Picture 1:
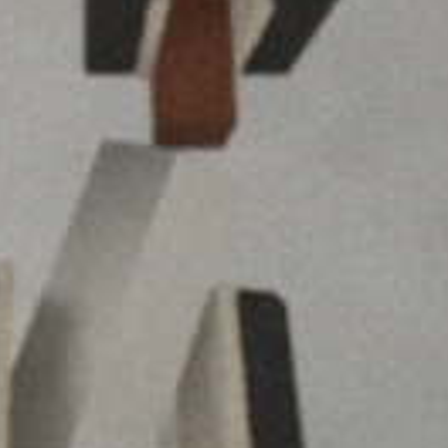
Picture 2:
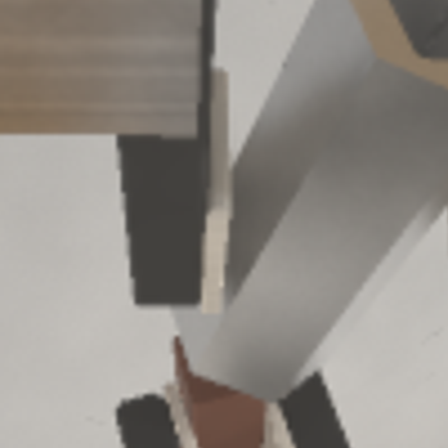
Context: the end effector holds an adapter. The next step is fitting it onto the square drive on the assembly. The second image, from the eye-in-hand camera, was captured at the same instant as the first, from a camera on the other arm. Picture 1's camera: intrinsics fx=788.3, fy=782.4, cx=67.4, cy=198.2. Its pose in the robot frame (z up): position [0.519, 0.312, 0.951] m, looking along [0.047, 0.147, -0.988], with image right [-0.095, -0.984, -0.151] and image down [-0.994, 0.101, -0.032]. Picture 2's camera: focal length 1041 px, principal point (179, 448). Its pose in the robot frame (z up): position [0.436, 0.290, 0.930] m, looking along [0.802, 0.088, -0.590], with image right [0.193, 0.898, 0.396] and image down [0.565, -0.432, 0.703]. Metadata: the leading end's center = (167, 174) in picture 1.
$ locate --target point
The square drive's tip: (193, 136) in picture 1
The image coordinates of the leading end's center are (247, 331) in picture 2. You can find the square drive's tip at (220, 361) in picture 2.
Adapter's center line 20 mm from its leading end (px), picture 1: (111, 327)
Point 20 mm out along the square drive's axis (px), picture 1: (200, 295)
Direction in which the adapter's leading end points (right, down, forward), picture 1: [0.36, -0.90, 0.25]
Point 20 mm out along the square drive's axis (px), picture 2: (219, 268)
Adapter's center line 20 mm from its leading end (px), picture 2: (319, 217)
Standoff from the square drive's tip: 5 mm
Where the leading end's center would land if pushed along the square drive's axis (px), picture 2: (246, 352)
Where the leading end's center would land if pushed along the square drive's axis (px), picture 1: (166, 137)
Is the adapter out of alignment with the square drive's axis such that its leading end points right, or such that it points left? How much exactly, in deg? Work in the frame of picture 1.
Right, 21 deg
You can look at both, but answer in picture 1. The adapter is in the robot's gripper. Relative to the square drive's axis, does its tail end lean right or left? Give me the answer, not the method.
Left
